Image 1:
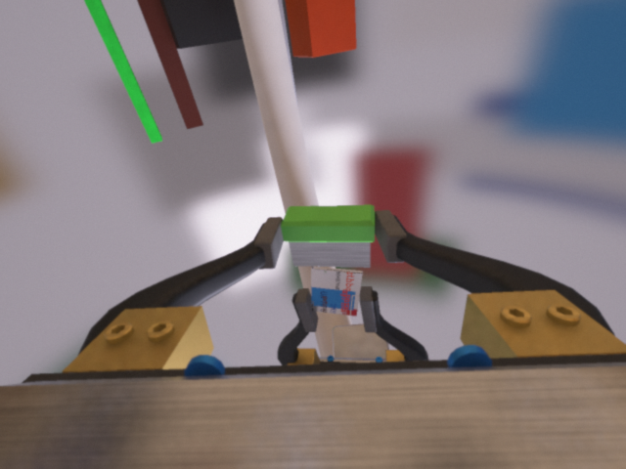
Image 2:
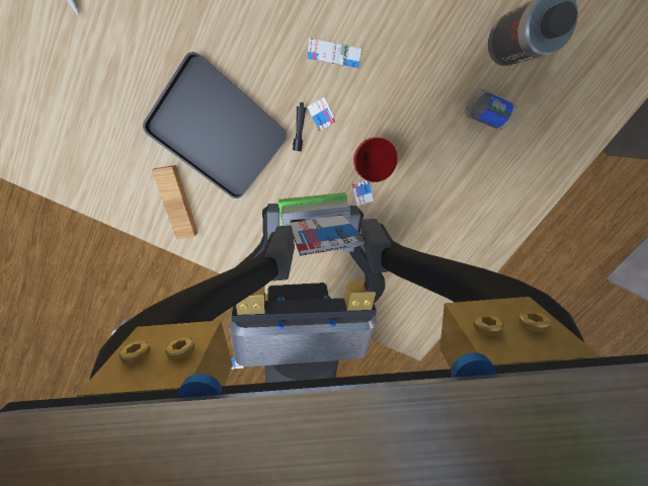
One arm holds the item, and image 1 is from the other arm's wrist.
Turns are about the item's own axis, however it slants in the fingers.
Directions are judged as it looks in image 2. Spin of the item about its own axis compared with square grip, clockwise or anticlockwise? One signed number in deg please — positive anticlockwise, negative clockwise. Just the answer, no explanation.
0
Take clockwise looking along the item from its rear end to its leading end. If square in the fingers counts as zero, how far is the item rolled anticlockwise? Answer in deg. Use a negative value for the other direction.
0
